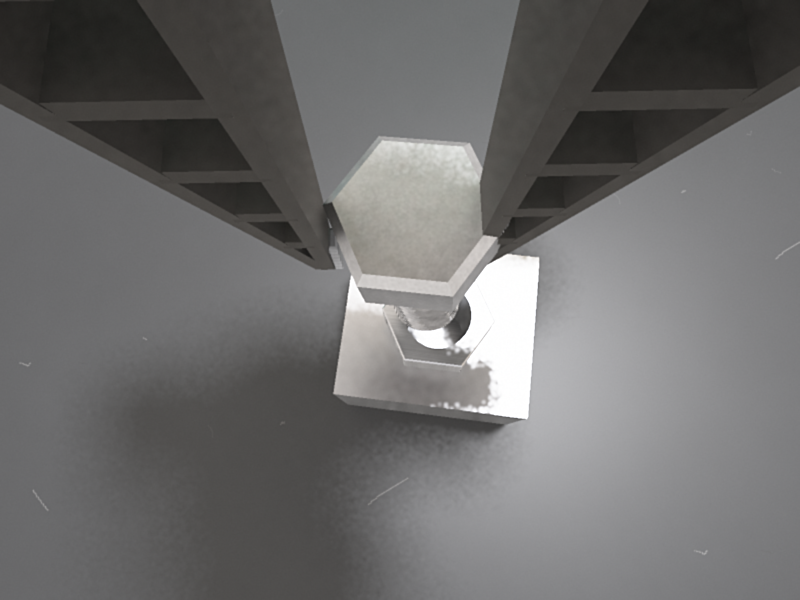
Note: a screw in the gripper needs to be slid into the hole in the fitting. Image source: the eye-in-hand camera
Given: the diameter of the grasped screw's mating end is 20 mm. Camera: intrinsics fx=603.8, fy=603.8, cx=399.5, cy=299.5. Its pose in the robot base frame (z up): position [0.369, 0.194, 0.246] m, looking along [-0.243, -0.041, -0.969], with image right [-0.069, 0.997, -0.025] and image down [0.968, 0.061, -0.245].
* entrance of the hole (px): (438, 314)
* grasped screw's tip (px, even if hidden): (426, 300)
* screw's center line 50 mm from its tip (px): (418, 244)
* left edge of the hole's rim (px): (404, 314)
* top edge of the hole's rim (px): (437, 282)
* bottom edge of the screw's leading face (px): (427, 330)
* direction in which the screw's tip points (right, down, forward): [0.08, 0.25, 0.97]
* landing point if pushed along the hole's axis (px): (426, 309)

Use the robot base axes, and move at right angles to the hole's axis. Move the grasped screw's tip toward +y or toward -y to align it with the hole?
+y

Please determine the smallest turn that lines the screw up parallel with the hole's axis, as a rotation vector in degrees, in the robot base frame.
[-3, 0, 0]

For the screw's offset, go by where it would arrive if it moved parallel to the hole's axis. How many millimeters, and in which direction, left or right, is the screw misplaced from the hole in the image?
3.9 mm, left

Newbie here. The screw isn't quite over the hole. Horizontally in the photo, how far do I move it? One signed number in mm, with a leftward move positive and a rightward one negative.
-3.9 mm

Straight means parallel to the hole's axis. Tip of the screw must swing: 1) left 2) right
1

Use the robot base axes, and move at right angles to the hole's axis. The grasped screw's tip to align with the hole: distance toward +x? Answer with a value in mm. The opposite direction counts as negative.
1.3

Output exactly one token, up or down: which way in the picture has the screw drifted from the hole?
up

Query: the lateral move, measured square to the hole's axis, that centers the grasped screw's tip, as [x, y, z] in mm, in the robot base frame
[1.3, 4.0, 0.0]

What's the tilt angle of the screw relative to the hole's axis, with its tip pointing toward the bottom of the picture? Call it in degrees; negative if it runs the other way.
0
